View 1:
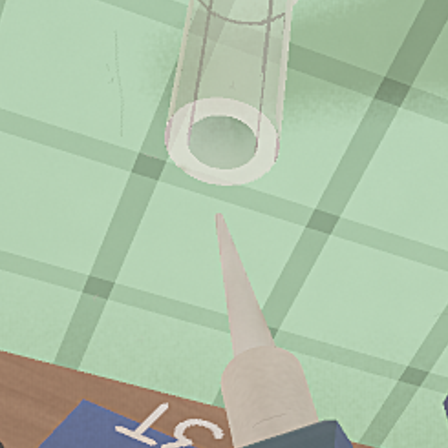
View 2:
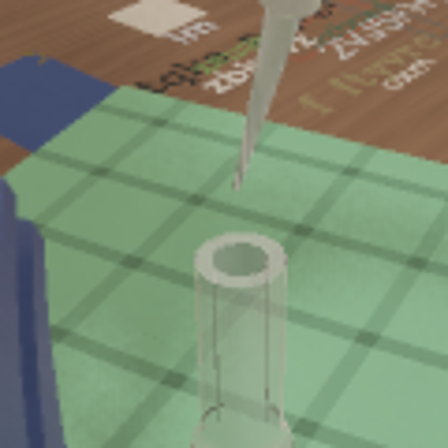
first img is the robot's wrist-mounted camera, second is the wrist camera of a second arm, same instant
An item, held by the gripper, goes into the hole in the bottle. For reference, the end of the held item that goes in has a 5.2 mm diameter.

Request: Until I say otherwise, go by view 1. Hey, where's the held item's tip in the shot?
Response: [218, 216]

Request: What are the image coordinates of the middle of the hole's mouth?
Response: [222, 142]

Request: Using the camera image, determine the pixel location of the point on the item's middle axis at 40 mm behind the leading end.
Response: [265, 392]

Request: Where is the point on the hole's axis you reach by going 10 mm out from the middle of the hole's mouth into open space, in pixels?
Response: [215, 191]

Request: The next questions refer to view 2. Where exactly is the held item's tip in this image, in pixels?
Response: [236, 187]

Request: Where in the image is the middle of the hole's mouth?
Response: [240, 259]

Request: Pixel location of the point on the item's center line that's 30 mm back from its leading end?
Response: [276, 41]

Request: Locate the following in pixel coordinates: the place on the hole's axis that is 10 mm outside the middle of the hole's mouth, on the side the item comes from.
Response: [239, 209]

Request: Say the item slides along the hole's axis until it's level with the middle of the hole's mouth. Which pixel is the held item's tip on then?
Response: [237, 262]

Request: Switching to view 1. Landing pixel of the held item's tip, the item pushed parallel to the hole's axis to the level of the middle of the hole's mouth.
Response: [228, 145]

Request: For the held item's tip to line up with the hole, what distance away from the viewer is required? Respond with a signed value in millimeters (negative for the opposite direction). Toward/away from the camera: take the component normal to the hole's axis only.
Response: -0.3

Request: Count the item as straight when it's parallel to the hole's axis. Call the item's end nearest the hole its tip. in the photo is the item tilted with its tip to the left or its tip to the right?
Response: left

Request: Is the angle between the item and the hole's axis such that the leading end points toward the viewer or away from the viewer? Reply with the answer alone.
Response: away

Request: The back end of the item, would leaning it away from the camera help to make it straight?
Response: Yes

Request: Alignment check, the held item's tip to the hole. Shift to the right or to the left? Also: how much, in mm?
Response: left, 0.8 mm

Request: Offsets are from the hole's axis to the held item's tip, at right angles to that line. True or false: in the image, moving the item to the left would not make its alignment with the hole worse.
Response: True

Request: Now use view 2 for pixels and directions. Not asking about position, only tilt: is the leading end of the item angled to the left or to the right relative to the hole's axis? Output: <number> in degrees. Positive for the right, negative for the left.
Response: -11

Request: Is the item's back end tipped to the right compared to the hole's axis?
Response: yes
